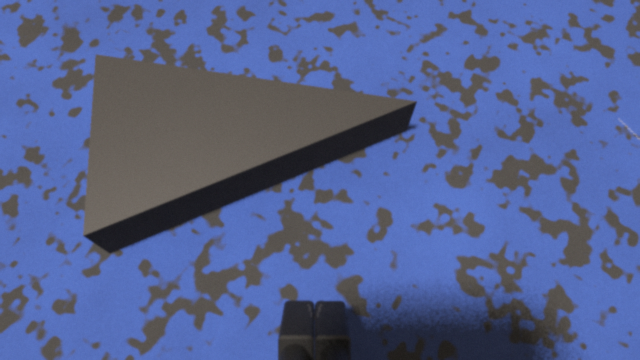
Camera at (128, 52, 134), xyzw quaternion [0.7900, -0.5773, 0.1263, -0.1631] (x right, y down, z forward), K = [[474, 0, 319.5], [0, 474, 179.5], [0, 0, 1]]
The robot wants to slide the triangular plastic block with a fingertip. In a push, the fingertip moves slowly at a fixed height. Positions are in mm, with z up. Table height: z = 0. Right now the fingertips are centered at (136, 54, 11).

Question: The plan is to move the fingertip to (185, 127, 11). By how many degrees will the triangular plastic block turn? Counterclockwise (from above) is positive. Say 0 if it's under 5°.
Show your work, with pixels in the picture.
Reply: The push goes from (314, 351) to (135, 108).
In the picture, it goes mostly up.
The center of mass is at (208, 139).
The push's line passes left of the center of mass.
Pushing up, left of the center of mass, turns it clockwise.
Answer: -41
